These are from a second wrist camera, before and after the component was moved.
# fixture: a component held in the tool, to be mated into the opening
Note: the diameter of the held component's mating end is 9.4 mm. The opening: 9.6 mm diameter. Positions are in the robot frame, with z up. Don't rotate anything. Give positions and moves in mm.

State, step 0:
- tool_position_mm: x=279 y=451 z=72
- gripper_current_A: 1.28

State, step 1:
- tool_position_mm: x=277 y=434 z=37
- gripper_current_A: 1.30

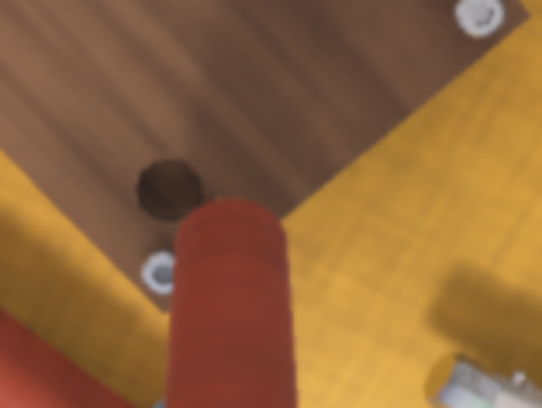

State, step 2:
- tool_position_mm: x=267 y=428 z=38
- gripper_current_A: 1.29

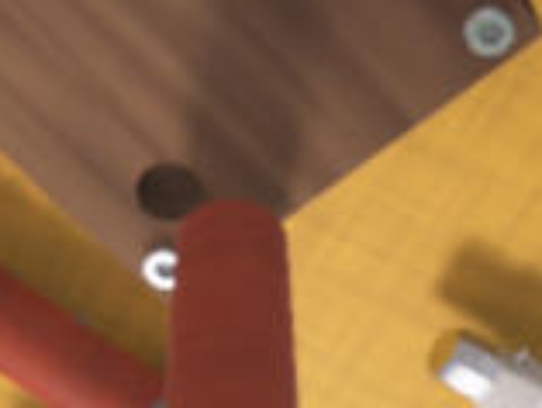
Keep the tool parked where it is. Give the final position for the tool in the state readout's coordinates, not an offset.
x=267 y=428 z=38

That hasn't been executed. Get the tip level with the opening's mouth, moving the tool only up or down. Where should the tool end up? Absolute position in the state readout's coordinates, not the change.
x=267 y=428 z=37

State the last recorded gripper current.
1.29 A

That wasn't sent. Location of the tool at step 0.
x=279 y=451 z=72
